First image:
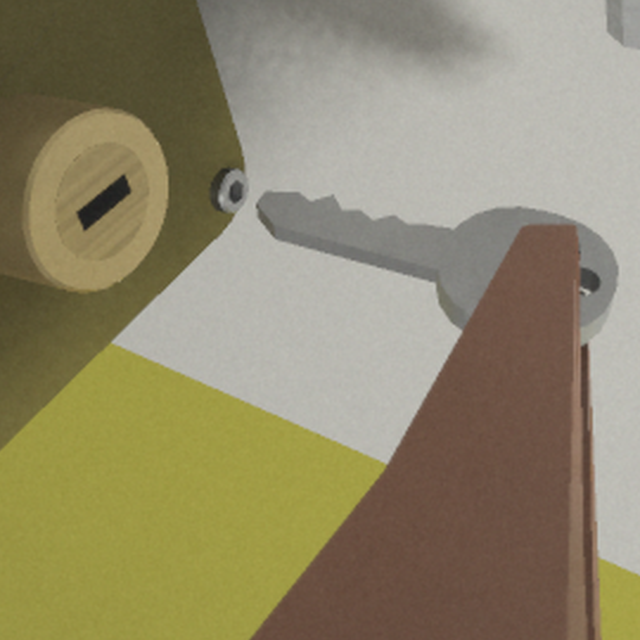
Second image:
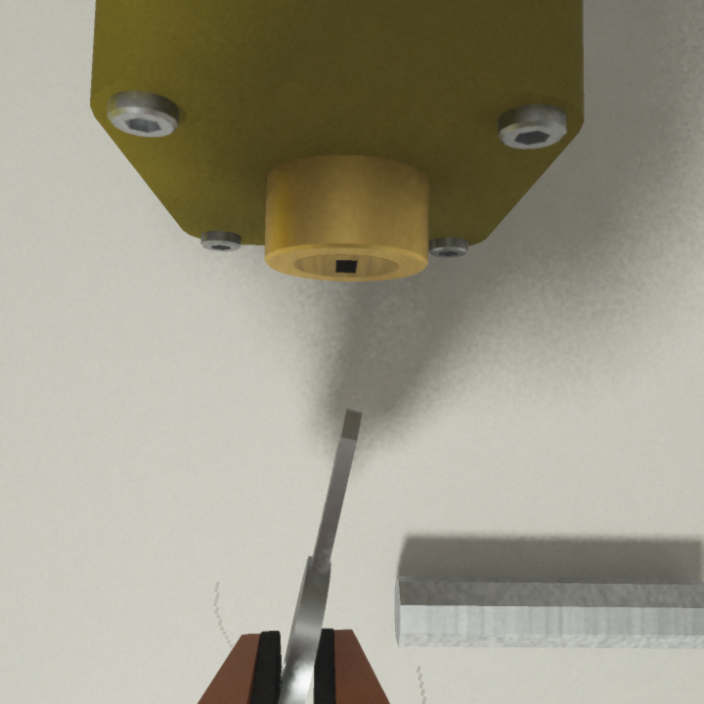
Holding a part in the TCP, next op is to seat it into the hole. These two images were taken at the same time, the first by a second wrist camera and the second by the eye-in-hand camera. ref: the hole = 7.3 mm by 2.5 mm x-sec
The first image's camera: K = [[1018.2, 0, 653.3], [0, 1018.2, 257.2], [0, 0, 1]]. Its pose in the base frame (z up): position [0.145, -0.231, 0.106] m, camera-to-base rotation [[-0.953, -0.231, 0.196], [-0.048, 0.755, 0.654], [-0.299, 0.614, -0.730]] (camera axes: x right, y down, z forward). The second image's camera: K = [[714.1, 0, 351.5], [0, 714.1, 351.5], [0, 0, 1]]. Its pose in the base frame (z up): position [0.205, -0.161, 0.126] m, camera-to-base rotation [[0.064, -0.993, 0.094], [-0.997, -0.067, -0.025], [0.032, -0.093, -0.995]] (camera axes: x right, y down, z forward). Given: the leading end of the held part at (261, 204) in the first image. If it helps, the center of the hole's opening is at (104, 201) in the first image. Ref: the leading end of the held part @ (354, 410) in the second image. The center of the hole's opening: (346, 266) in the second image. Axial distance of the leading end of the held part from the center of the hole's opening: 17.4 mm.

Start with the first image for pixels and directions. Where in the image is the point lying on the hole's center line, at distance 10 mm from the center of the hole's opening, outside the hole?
(184, 219)
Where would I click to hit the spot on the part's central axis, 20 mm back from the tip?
(448, 255)
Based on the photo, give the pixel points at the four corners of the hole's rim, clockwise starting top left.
(75, 212), (124, 172), (131, 191), (84, 231)
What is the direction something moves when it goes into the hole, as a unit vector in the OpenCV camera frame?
[-0.95, -0.20, 0.22]
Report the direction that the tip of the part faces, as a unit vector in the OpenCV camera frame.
[-0.96, -0.26, 0.00]
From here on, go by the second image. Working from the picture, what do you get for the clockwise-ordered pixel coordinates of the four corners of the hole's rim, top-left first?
(336, 259), (357, 260), (355, 272), (335, 272)
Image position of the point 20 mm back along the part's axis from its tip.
(318, 567)
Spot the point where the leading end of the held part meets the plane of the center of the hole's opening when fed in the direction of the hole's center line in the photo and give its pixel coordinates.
(356, 272)
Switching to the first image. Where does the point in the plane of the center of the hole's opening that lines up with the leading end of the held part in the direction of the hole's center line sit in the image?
(120, 174)
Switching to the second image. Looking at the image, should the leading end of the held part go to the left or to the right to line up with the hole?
Left
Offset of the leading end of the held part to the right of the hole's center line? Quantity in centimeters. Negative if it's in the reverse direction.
0.13
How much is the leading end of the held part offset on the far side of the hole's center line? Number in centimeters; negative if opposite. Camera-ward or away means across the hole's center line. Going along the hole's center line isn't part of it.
0.32
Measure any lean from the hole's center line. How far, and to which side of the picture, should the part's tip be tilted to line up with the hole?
11° to the left
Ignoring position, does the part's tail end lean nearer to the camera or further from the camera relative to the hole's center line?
Further
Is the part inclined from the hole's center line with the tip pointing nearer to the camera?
Yes
